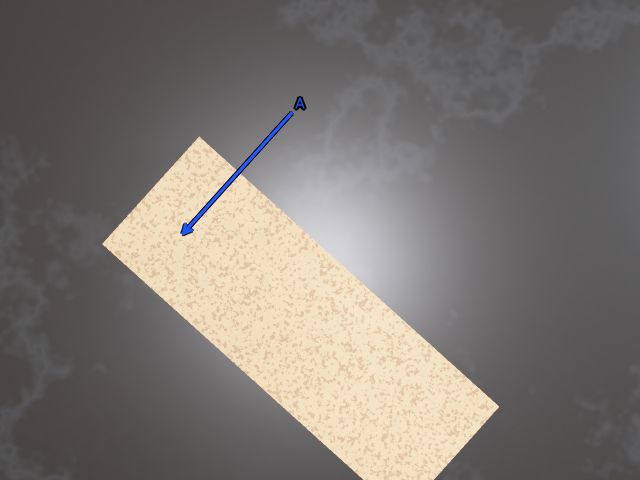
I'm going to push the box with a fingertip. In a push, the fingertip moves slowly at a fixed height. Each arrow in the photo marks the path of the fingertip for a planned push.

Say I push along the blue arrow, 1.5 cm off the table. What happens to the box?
It slides, and turns counterclockwise by about 25° (seen from above).

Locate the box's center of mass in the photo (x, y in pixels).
(301, 322)
